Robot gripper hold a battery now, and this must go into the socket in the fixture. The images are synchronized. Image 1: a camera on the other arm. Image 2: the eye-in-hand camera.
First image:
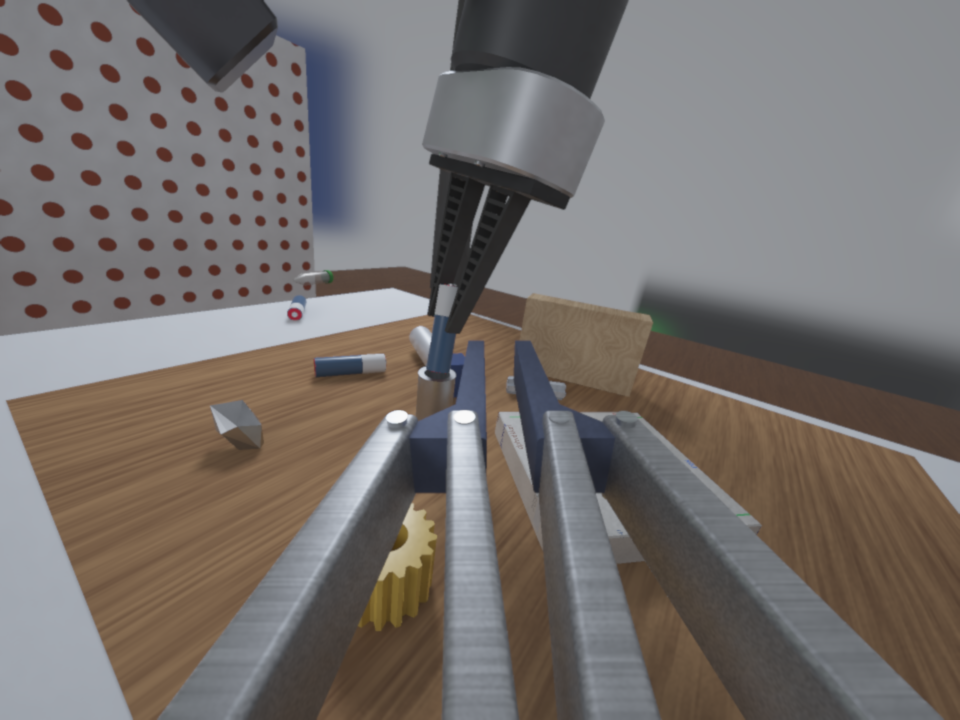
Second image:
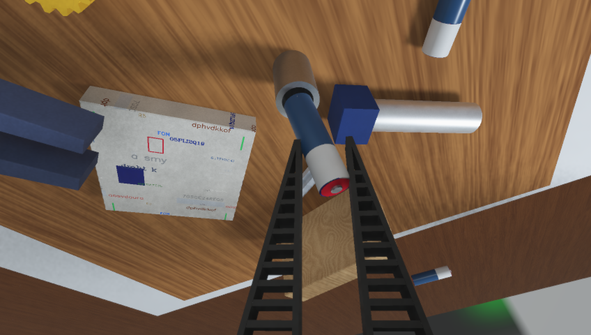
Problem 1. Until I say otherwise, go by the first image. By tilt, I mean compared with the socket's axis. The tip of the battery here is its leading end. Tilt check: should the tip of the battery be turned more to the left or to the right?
right

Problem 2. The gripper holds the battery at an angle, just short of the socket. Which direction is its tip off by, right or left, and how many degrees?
Left, 4 degrees

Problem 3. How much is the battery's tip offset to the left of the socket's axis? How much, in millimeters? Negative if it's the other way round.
-0.1

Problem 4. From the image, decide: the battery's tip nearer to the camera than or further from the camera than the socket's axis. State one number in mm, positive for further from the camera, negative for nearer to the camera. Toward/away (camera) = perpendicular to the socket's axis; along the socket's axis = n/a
-0.2

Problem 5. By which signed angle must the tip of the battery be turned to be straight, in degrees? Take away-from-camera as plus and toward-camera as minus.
+16°

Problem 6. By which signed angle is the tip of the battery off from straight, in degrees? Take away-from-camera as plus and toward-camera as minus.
-16°
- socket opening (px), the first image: [437, 373]
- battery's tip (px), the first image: [437, 370]
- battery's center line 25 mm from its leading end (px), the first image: [444, 329]
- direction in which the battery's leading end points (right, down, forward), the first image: [-0.18, 0.98, 0.11]
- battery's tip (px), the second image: [297, 103]
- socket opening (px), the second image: [297, 101]
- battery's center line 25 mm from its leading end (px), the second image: [314, 141]
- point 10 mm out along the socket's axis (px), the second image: [300, 113]
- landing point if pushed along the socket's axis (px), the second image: [297, 101]
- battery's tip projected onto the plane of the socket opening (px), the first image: [437, 373]
